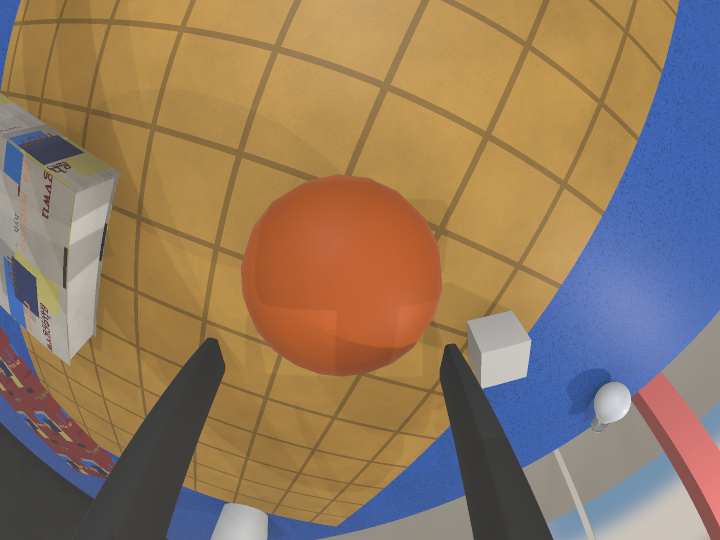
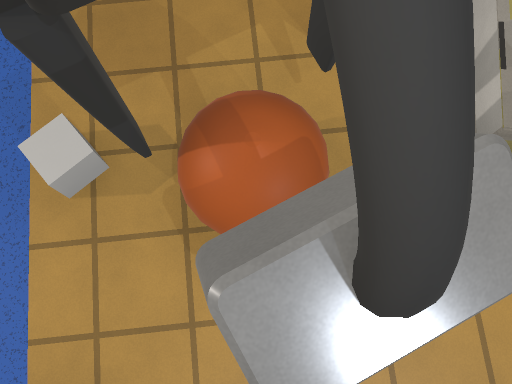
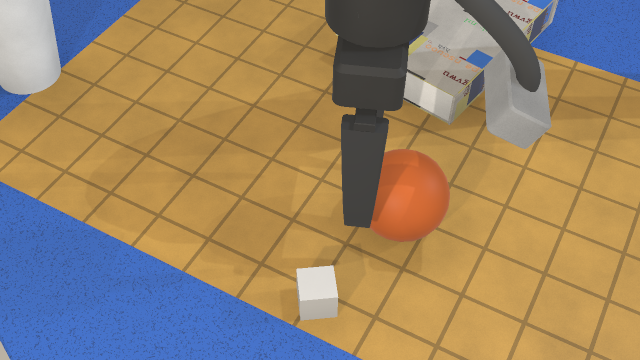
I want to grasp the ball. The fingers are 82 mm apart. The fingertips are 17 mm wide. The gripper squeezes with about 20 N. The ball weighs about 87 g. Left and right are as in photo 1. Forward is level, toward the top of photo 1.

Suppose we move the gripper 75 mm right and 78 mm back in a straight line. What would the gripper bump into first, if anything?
Nothing
